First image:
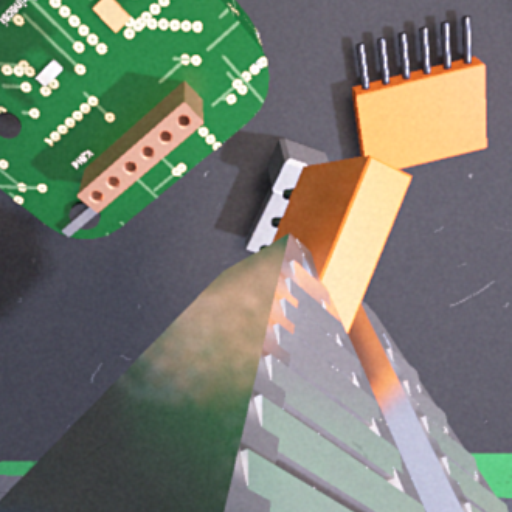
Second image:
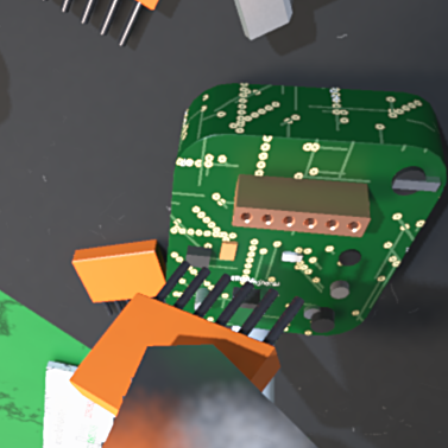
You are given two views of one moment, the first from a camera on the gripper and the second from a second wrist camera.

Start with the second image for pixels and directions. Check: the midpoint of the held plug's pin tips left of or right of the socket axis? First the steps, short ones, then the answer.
Leading end at (238, 280), socket at (299, 222)
Gap along the axis ≈ 35.7 mm
Pushed straight in, it lands at (248, 159)
Its miss has a component of 53.5 px left
Scale that way ≈ 4.54 px/mm
Offset = 53.5 / 4.54 = 11.8 mm
Answer: left
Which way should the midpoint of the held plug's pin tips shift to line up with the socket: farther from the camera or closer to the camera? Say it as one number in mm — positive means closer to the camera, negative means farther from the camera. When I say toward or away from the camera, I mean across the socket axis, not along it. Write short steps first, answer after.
The second image: leading end at (238, 280), socket at (299, 222)
The first image: leading end at (258, 264), socket at (138, 160)
Let g be the gap along the axis, d the offset away from the second image's camera, and s the offset to the right in the second image
s ≈ -11.8 mm
In the second image it looks 9.4 mm out along the axis: 0.66 g + 0.75 d + 0.05 s = 9.4
In the first image it looks 13.9 mm out along the axis: 0.44 g - 0.41 d + 0.8 s = 13.9
Solving: g = 36.0 mm, d = -18.3 mm
Answer: -18.3
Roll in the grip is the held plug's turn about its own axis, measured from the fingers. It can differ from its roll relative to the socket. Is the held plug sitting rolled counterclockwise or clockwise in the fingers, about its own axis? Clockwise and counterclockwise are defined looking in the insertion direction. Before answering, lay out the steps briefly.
Across its leading end, its midline runs from (184, 262) to (302, 301)
Square in the fingers, that would run from (180, 251) to (303, 312)
So it's rolled about 15° counterclockwise
Answer: counterclockwise
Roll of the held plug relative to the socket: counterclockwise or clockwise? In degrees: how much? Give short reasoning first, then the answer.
Across its leading end, its midline runs from (184, 262) to (302, 301)
Matched to the socket, that would run from (180, 247) to (301, 316)
So it's rolled about 21° counterclockwise
Answer: counterclockwise, 21°
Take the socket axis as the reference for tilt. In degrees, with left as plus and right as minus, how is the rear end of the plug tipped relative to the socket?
+30°
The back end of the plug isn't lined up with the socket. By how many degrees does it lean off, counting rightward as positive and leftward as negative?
-30°
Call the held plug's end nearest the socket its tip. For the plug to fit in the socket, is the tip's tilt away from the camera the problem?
No
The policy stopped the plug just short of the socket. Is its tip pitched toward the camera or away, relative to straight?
Its tip is pitched toward the camera.
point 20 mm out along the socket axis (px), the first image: (132, 209)
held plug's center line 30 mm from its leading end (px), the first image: (328, 284)
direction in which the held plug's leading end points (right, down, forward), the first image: [-0.28, -0.09, 0.96]
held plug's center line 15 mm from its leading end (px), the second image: (192, 341)
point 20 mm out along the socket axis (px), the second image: (298, 283)
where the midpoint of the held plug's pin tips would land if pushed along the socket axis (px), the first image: (243, 167)
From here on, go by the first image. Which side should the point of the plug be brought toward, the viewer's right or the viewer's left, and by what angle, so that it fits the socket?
The viewer's right, 11°
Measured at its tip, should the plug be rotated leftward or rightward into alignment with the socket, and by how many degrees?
Rightward, 11°
